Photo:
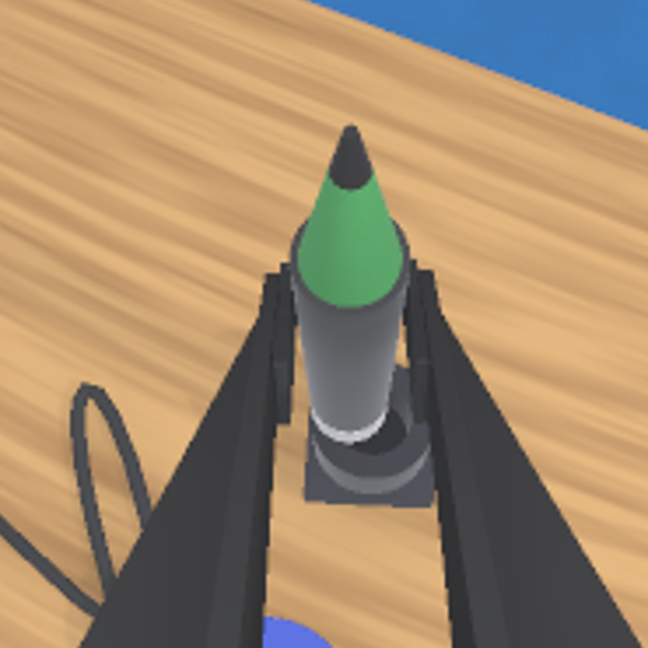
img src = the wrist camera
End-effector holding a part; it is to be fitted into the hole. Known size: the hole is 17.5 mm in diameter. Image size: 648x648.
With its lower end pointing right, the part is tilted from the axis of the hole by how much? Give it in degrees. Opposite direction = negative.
0
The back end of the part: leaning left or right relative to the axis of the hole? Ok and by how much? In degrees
0 degrees
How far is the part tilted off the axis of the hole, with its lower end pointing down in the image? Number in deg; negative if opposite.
-1
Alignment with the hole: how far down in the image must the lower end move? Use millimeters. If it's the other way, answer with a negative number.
1.3
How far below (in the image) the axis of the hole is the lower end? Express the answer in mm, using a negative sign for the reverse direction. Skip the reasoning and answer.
-1.3
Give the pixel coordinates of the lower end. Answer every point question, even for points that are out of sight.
[349, 407]
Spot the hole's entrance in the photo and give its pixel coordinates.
[373, 417]
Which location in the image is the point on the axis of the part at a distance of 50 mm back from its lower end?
[349, 348]
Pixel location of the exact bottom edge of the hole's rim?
[373, 454]
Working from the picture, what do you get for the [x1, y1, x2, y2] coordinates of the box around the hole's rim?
[335, 381, 411, 454]
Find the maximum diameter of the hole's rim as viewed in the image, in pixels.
76 px
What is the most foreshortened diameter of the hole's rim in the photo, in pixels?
72 px
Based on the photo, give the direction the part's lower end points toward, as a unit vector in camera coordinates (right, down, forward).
[-0.01, 0.51, 0.86]
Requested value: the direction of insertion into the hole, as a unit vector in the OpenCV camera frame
[-0.01, 0.53, 0.85]
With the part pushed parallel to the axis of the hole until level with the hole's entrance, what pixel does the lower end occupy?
[349, 412]
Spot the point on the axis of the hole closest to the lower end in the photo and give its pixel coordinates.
[373, 412]
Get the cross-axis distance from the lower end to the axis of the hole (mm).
5.6 mm
